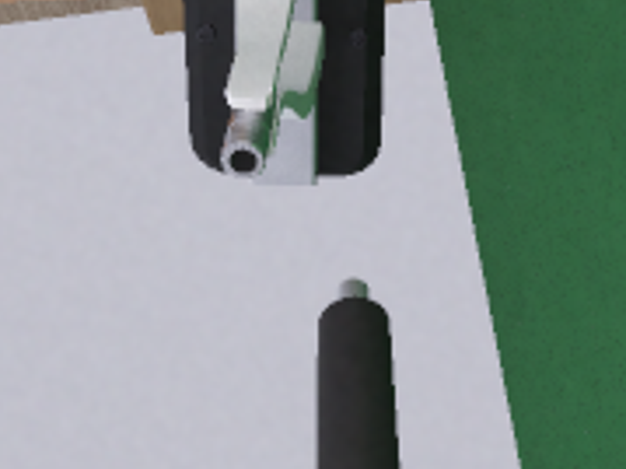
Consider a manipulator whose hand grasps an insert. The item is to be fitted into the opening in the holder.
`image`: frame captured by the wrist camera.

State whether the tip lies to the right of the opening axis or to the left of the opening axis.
Right

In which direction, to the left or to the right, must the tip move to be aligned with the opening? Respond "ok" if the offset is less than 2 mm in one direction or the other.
Left

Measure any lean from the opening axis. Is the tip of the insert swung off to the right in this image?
No.

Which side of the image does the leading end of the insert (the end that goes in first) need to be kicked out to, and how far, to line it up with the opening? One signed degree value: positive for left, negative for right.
-3°

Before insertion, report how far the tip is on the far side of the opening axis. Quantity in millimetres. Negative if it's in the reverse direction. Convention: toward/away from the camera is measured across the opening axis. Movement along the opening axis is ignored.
-12.7

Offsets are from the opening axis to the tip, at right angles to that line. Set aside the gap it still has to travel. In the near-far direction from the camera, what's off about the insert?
It's too near the camera.
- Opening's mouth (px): (243, 161)
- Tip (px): (353, 290)
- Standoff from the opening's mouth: 47.6 mm
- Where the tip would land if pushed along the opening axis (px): (360, 113)
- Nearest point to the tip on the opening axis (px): (204, 347)
